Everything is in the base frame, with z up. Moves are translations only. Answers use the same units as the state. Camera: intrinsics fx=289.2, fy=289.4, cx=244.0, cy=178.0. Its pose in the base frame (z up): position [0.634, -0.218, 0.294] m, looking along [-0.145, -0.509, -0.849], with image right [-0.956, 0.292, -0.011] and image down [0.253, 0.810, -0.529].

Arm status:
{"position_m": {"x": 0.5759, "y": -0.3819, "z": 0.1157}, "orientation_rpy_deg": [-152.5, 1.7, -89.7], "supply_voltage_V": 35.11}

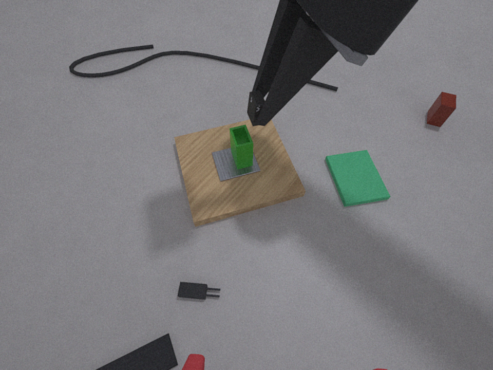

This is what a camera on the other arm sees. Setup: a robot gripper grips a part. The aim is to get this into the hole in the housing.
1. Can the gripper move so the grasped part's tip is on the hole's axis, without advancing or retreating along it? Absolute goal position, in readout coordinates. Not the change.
{"x": 0.5875, "y": -0.3850, "z": 0.1157}

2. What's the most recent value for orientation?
[-152.5, 1.7, -89.7]

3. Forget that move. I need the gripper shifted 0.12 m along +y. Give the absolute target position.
{"x": 0.5759, "y": -0.2619, "z": 0.1157}
